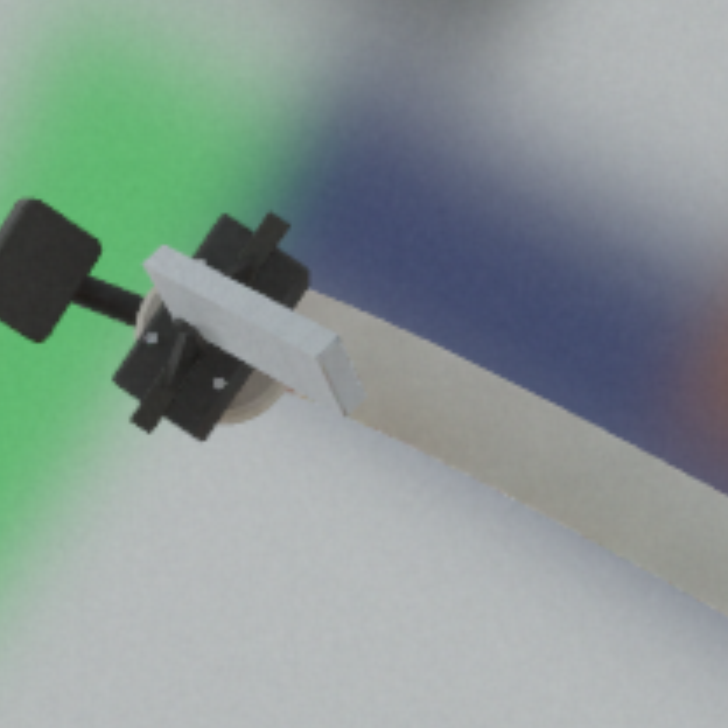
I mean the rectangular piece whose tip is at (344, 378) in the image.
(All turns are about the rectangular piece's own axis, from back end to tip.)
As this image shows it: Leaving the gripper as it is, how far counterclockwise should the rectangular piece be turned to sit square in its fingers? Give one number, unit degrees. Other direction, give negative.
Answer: 18.1
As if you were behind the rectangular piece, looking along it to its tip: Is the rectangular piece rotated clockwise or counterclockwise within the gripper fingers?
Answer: Counterclockwise
